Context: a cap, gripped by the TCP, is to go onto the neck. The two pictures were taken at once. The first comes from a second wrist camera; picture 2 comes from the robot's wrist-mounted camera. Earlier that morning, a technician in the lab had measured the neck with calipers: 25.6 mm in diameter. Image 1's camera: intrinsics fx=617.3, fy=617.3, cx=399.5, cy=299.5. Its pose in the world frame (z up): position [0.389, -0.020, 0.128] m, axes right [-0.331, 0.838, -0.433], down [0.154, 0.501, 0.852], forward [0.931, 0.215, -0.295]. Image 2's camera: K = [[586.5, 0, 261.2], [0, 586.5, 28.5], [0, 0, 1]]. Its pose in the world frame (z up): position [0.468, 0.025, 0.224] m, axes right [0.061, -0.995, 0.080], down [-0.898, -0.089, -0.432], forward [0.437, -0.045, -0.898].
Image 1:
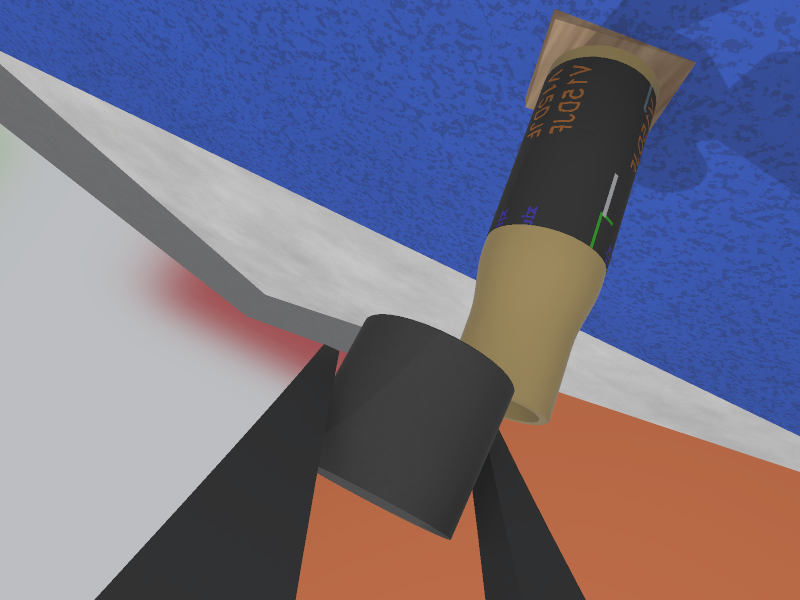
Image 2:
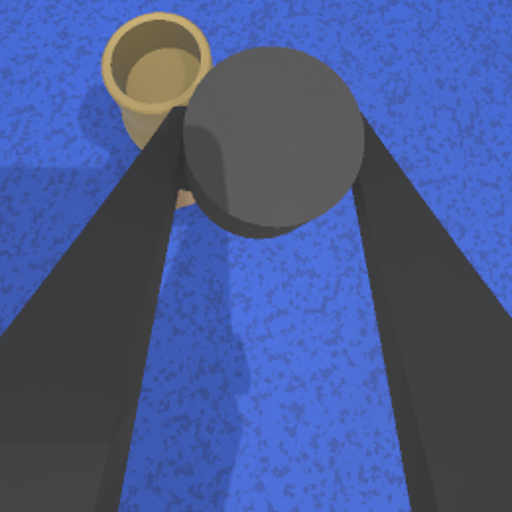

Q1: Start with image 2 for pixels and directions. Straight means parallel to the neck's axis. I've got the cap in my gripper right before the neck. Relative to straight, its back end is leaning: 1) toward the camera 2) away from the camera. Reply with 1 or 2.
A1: 1
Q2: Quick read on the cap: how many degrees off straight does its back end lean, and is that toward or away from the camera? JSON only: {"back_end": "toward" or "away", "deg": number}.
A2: {"back_end": "toward", "deg": 2.6}
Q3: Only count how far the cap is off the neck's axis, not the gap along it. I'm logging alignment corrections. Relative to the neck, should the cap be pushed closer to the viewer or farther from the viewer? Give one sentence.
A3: It should be pushed farther from the viewer.
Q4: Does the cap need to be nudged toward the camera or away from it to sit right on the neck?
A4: Away from it
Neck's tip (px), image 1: [495, 404]
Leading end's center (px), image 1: [438, 357]
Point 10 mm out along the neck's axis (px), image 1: [481, 445]
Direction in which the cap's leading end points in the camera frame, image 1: [0.44, -0.83, 0.34]
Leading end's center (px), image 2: [258, 162]
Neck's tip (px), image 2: [156, 60]
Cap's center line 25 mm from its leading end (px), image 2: [272, 135]
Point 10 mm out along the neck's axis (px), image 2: [148, 43]
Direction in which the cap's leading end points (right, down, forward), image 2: [-0.10, 0.40, 0.91]
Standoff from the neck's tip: 1.7 mm
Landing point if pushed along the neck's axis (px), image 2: [258, 163]
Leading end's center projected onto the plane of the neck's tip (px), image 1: [441, 349]
